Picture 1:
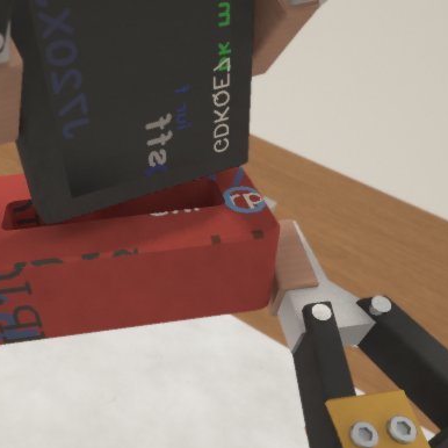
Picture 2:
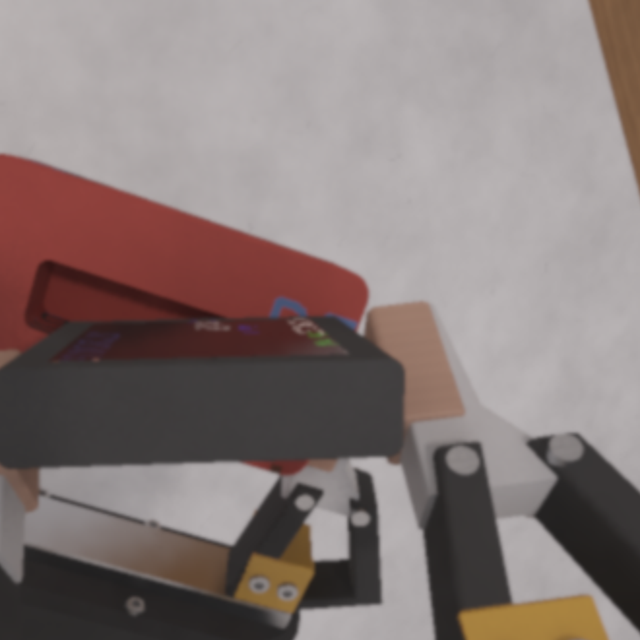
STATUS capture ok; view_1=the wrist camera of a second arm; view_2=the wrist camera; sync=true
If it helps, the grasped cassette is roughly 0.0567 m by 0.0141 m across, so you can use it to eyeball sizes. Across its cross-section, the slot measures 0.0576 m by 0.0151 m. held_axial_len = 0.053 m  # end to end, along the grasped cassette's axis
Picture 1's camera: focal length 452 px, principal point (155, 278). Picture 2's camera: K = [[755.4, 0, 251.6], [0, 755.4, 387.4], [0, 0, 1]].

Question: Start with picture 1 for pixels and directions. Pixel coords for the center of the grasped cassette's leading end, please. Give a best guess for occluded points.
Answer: (144, 182)
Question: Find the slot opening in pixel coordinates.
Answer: (113, 203)
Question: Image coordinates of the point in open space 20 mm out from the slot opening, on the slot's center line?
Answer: (104, 129)
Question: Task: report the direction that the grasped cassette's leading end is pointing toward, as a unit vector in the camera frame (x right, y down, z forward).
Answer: [0.08, 0.79, 0.61]
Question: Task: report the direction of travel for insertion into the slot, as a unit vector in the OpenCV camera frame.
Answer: [0.06, 0.77, 0.63]
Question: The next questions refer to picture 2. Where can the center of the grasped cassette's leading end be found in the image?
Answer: (203, 352)
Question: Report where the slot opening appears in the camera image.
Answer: (165, 334)
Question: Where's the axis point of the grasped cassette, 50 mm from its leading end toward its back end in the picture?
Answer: (200, 409)
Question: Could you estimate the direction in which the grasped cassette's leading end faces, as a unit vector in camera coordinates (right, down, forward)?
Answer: [-0.05, -0.21, 0.98]
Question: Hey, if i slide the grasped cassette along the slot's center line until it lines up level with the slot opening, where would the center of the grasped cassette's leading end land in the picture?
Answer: (203, 347)
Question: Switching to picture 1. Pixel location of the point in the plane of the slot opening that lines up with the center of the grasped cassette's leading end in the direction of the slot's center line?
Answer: (146, 199)
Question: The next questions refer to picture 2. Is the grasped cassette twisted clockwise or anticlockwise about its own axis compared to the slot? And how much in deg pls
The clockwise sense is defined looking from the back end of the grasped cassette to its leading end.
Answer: anticlockwise, 19.5°
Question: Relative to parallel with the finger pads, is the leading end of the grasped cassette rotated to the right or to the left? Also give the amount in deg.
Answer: right, 0.6°
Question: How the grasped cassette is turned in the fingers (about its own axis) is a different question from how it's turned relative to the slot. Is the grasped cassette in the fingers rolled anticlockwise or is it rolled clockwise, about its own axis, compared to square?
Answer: clockwise
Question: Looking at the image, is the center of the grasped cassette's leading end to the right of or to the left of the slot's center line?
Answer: right
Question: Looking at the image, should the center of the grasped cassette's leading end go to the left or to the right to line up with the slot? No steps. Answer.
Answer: left
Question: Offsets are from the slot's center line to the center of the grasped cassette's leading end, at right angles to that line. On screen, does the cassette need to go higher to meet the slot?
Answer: Yes
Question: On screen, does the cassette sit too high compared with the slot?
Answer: No
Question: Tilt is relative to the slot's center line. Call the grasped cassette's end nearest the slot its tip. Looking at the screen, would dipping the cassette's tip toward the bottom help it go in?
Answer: No
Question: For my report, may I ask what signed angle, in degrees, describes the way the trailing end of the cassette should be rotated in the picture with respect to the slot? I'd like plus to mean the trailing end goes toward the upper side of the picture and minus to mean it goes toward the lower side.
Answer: -2.2°
